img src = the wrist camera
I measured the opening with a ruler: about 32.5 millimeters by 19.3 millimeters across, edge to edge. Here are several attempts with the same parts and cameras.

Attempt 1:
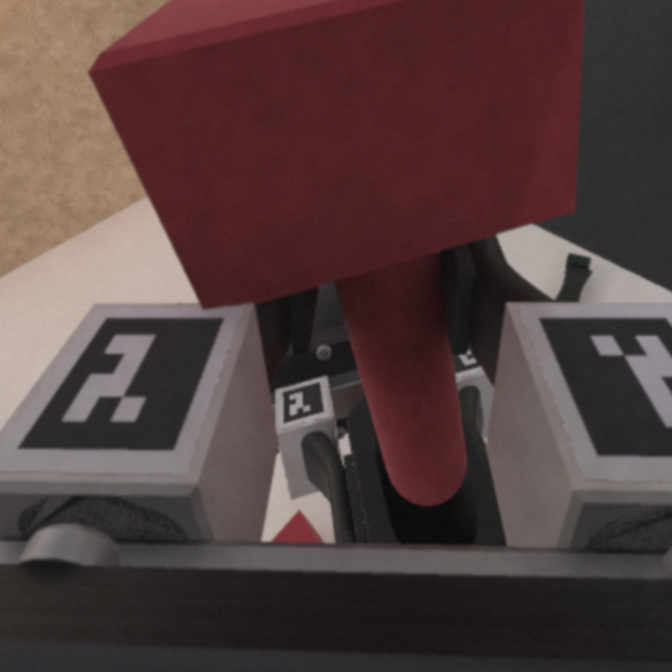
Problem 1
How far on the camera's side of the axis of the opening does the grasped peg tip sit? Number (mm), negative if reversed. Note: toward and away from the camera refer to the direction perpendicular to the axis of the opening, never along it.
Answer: -2.2
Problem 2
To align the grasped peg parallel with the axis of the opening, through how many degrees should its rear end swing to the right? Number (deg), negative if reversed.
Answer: 5
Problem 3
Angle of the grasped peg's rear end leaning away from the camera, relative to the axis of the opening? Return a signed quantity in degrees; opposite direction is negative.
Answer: -2
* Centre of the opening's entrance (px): [422, 470]
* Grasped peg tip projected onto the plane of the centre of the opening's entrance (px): [417, 459]
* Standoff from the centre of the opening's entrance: 13.0 mm

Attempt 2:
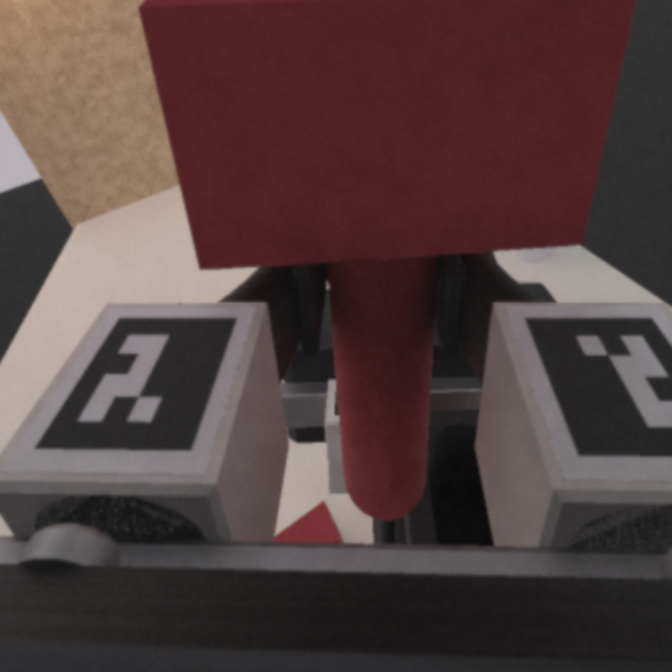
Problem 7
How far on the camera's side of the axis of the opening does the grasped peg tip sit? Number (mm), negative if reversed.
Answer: -3.0
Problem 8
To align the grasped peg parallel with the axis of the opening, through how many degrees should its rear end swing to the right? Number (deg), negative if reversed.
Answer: 0
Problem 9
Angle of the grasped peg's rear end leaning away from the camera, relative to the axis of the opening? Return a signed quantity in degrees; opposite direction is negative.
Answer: 0
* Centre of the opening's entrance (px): [478, 505]
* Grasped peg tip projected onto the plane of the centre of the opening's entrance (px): [381, 466]
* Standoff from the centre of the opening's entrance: 11.1 mm

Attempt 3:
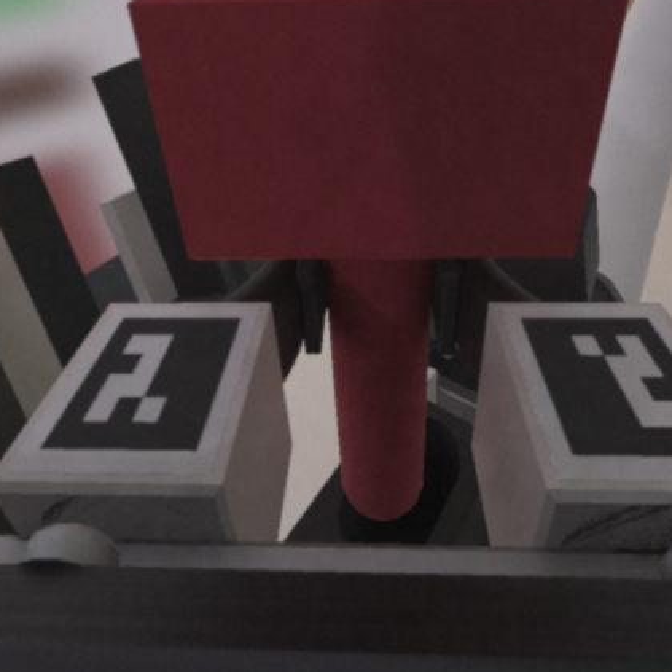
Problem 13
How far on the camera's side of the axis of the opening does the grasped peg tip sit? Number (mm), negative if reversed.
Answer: -2.8
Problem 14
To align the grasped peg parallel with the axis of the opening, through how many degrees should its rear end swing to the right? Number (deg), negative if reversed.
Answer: -6
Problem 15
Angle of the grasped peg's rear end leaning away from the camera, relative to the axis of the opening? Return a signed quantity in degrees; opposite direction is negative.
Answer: -7
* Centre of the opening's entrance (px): [402, 483]
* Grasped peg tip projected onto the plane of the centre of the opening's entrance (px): [388, 472]
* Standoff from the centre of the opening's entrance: 11.1 mm
